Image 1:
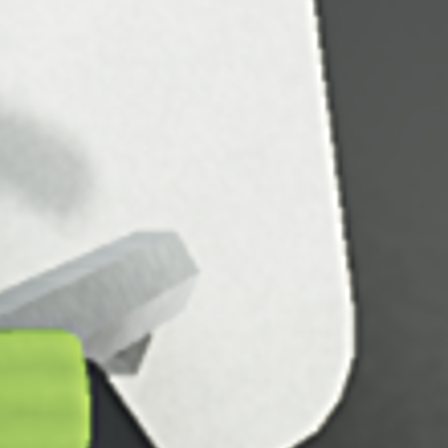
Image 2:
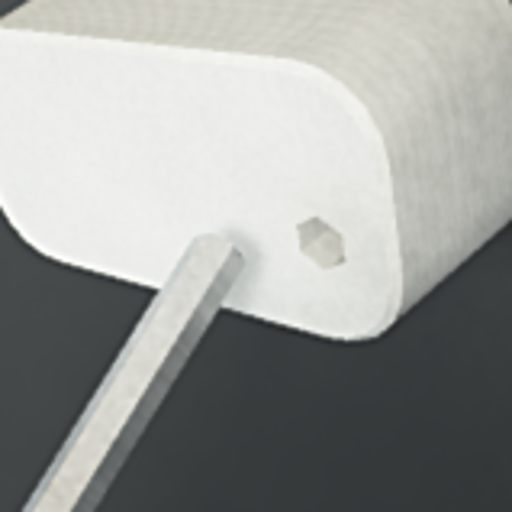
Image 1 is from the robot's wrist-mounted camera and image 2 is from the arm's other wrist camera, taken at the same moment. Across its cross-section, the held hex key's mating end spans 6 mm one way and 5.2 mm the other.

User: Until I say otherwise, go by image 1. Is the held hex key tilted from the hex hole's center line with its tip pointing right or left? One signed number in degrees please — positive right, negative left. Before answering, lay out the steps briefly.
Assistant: Tip at (162, 268)
20 mm back along its center line: (81, 311)
If it were straight, that would be at (222, 320)
The difference has a component of 135.1 px left
At about 15.23 px/mm, that's 135.1 / 15.23 = 8.9 mm
Its tail end leans asin(8.9 / 20) = 26° that way, so its tip points right
Final answer: 26
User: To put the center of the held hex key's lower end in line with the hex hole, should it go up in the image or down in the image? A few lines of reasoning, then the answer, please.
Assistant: Tip at (162, 268), hex hole at (112, 335)
Gap along the axis ≈ 7.8 mm
Pushed straight in, it lands at (143, 252)
Its miss has a component of 83.5 px up in the image
Scale that way ≈ 14.64 px/mm
Offset = 83.5 / 14.64 = 5.7 mm
Final answer: Down
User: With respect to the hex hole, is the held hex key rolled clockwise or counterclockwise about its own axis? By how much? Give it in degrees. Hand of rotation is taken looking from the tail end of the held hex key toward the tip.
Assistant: 0°
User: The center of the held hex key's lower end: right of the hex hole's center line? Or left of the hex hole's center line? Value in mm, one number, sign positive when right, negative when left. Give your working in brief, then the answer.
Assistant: Tip at (162, 268), hex hole at (112, 335)
Gap along the axis ≈ 7.8 mm
Pushed straight in, it lands at (143, 252)
Its miss has a component of 36.7 px right
Scale that way ≈ 12.63 px/mm
Offset = 36.7 / 12.63 = 2.9 mm
Final answer: 2.9
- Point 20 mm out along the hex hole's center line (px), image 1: (162, 395)
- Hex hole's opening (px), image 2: (320, 243)
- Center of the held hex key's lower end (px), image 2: (221, 246)
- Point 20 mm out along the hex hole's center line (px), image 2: (189, 349)
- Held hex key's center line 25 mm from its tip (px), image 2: (91, 457)
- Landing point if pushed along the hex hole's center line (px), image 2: (271, 207)
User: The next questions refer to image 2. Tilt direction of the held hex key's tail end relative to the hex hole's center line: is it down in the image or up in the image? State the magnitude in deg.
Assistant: Down, 19°
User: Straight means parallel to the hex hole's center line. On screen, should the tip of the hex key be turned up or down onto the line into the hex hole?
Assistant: down
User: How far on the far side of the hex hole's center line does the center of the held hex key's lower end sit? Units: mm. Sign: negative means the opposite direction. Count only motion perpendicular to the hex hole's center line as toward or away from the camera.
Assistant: 2.4
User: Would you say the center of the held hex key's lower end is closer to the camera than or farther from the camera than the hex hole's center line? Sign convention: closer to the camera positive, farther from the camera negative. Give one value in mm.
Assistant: -2.4
